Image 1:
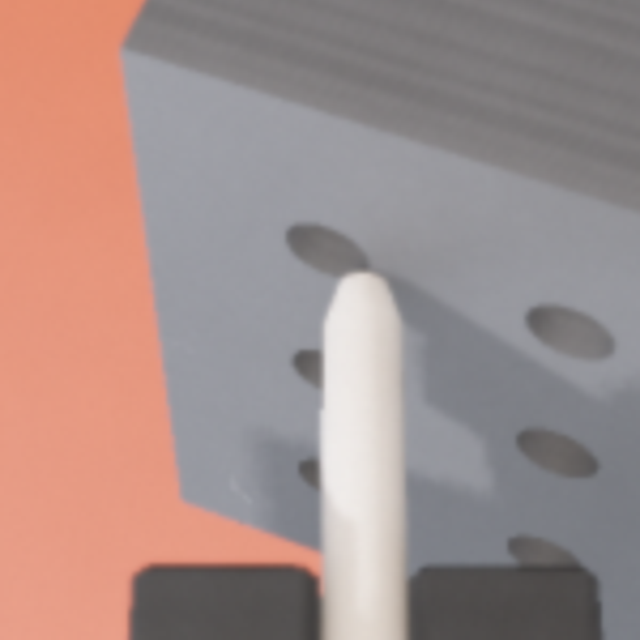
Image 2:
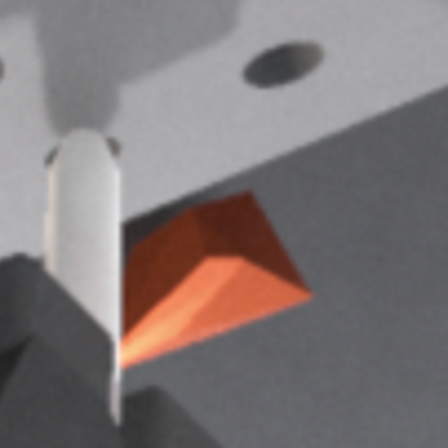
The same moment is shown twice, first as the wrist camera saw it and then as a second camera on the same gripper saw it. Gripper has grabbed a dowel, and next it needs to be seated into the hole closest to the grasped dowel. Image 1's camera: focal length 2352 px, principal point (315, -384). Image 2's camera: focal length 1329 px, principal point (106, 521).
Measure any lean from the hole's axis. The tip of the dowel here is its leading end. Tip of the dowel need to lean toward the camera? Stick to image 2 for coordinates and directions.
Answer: Yes
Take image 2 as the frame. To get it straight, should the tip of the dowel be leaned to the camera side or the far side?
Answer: Lean it 18° to the camera side.
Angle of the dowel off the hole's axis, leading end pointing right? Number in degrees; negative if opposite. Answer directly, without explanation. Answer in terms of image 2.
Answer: +10
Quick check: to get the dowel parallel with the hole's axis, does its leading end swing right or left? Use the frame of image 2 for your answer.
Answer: Left
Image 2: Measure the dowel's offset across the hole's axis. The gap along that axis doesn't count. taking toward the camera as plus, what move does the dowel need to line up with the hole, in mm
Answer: -2.6 mm
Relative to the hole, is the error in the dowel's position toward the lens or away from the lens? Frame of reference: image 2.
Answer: Toward the lens
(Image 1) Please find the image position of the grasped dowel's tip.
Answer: (363, 286)
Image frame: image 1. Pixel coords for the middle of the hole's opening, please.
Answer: (327, 251)
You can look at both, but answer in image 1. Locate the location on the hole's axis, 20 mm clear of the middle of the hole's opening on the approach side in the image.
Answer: (176, 602)
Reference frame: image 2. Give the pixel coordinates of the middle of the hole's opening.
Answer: (83, 155)
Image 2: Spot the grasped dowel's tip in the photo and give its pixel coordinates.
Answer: (85, 144)
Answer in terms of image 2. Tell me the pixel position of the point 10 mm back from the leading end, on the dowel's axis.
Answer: (82, 278)
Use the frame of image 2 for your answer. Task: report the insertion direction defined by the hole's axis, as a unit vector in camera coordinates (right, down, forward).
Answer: [-0.20, -0.96, 0.18]
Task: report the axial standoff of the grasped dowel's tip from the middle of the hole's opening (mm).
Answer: 0.6
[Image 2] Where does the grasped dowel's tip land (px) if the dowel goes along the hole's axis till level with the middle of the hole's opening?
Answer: (83, 135)
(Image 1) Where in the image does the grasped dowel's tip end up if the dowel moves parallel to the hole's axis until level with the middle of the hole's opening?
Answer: (367, 277)
